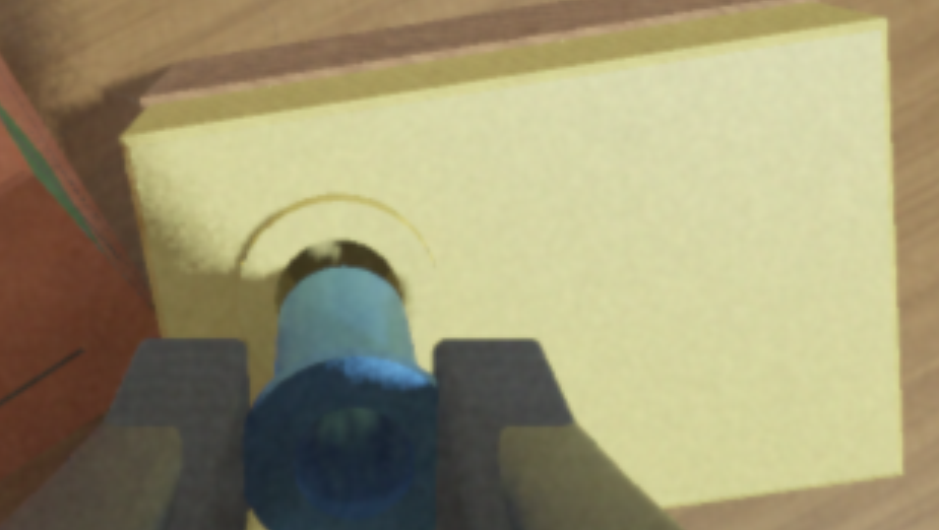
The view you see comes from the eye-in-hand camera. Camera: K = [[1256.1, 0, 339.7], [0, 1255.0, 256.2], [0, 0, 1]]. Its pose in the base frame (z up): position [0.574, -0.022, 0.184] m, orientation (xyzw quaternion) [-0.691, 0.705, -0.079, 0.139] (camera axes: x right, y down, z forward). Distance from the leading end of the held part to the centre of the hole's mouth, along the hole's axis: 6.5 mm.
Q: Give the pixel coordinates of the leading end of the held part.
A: (343,329)
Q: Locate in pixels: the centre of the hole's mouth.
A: (338,300)
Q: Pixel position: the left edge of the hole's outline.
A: (274,300)
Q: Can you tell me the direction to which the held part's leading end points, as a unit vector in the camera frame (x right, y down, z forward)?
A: [-0.03, -0.29, 0.96]
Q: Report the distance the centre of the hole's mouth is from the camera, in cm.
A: 12.4 cm
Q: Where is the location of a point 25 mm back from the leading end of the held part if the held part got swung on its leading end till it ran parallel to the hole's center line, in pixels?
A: (343,440)
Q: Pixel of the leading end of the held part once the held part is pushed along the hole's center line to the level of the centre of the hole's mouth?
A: (342,308)
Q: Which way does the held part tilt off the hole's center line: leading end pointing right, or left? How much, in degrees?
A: Left, 2 degrees
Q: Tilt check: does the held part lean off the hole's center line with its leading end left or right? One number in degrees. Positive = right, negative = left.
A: -2
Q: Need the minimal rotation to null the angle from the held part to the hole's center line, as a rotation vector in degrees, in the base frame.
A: [-1, 1, -1]
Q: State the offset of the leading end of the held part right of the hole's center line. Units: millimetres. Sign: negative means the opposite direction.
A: 0.4
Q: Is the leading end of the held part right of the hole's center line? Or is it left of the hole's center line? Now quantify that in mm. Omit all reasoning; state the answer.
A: Right, 0.4 mm
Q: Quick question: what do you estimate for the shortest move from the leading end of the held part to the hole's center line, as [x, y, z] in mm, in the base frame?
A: [0.7, 0.4, 0.5]
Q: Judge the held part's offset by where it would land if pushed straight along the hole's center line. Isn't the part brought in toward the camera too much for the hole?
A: No
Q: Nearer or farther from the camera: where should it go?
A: nearer
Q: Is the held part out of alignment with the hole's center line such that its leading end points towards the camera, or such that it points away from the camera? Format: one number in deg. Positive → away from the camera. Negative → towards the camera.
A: -1
